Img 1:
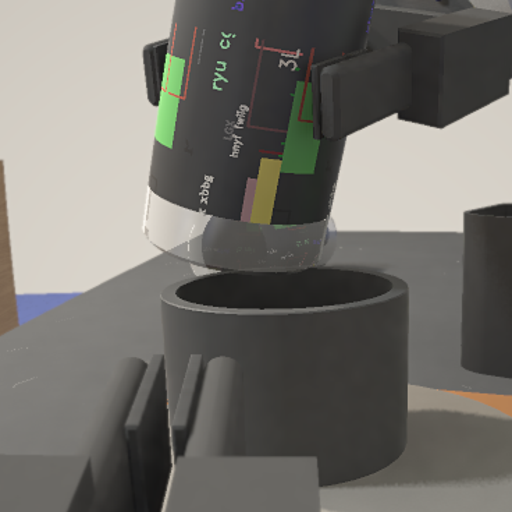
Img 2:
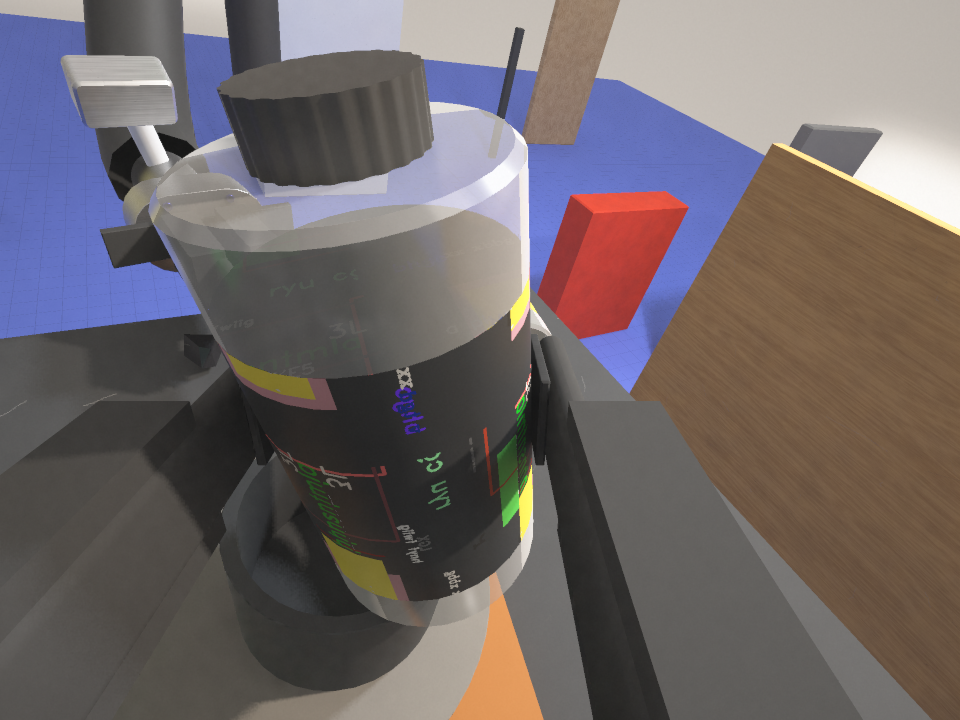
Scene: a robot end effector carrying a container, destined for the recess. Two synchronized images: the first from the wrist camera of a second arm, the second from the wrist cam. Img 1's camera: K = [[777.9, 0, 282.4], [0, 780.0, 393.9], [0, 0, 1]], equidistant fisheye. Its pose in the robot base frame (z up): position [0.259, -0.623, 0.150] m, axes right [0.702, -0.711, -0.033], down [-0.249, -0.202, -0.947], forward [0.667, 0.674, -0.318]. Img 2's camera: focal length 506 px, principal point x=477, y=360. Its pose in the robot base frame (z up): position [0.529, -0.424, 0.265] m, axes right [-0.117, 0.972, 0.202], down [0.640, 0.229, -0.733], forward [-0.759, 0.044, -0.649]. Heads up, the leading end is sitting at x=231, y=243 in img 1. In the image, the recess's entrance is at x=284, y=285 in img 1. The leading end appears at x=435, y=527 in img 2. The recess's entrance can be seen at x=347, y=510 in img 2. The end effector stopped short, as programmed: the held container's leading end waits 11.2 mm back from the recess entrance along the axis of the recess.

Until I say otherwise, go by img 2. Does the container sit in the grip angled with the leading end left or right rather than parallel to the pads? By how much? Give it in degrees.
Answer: 5° right
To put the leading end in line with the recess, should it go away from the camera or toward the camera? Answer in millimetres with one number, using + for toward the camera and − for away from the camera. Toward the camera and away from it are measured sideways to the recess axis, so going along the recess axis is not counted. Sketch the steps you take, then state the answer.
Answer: Img 2: leading end at x=435, y=527, recess at x=347, y=510
Img 1: leading end at x=231, y=243, recess at x=284, y=285
Let g be the gap along the axis, d the offset away from img 2's camera, and s the offset to the right in img 2
s ≈ 30.1 mm
In img 2 it looks -5.3 mm out along the axis: 0.52 g + 0.85 d - 0.13 s = -5.3
In img 1 it looks 15.7 mm out along the axis: 0.98 g - 0.14 d + 0.12 s = 15.7
Solving: g = 11.1 mm, d = -8.4 mm
So: -8.4
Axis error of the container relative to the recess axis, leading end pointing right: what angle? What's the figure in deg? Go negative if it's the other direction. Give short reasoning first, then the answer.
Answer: Leading end at x=435, y=527
50 mm back along its center line: x=410, y=424
If it were straight, that would be at x=463, y=428
The difference has a component of 53.0 px left
At about 3.8 px/mm, that's 53.0 / 3.8 = 13.9 mm
Its back end leans asin(13.9 / 50) = 16° that way, so its leading end points right
So: 16
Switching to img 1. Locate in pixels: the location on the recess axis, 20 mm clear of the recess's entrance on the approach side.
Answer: x=282, y=224
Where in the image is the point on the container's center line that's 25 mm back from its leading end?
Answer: x=243, y=175
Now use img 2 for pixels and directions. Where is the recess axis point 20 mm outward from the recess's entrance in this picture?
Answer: x=349, y=477
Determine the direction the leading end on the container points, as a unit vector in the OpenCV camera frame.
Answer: [0.08, 0.75, 0.65]
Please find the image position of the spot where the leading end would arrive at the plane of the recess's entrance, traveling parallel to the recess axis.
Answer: x=430, y=544
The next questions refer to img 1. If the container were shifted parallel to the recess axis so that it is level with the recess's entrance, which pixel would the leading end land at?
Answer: x=233, y=274
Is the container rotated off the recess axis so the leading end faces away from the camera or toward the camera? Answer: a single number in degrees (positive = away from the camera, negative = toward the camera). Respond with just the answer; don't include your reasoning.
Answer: 11
